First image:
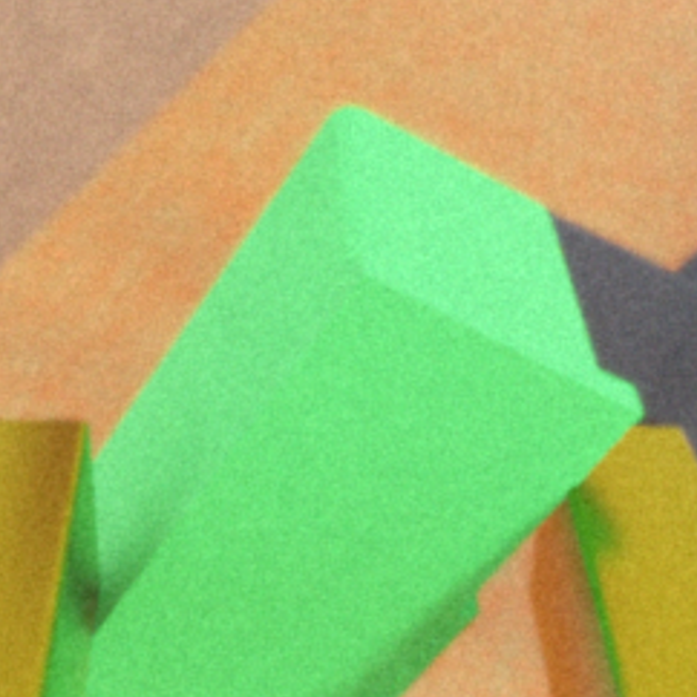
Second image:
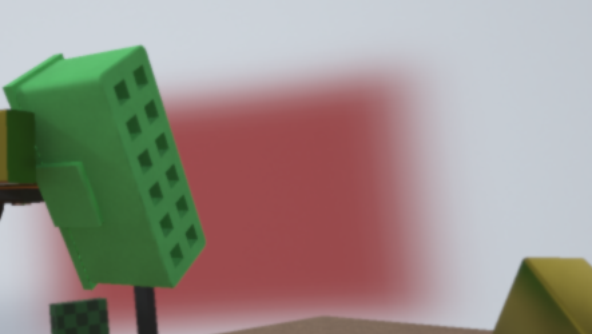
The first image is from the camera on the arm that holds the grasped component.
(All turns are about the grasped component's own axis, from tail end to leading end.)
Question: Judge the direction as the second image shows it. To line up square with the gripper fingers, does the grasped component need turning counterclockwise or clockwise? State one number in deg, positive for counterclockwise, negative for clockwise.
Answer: -30
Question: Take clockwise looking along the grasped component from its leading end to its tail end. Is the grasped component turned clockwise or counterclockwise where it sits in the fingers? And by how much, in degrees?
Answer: Counterclockwise, 30°
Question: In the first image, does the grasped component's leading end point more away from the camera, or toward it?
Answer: Away
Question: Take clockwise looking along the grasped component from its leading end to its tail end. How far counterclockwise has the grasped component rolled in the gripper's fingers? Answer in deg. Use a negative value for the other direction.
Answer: 30
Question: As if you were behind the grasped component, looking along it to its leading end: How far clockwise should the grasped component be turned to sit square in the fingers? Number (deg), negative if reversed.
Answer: -30
